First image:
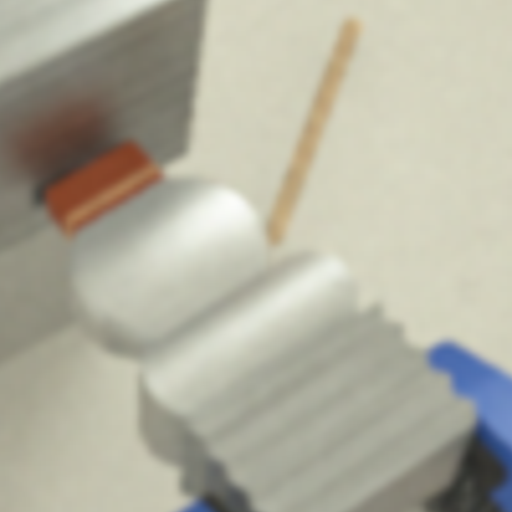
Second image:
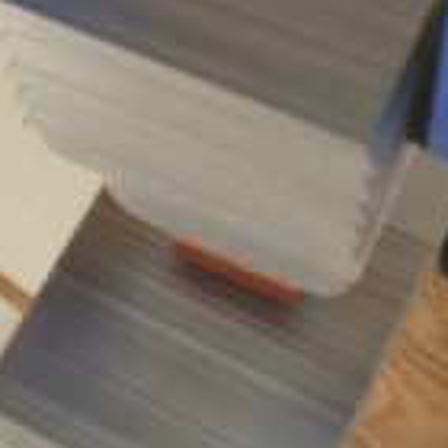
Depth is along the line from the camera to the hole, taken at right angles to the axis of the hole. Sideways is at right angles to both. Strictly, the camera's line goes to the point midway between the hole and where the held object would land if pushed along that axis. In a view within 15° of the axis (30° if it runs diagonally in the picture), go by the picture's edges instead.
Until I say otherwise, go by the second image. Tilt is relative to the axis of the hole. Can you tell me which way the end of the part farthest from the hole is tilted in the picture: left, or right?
Left
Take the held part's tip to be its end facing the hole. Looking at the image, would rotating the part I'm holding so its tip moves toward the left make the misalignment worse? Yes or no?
No
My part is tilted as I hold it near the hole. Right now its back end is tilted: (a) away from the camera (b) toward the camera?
a
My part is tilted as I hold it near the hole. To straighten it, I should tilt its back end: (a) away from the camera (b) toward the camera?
b
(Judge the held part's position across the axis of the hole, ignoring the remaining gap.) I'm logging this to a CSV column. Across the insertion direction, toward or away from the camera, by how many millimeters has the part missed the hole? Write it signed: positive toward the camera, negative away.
2.5
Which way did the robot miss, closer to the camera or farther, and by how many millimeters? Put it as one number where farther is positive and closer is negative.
-2.5 mm
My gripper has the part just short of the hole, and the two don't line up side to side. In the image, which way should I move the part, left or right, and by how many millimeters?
Right, 1.0 mm
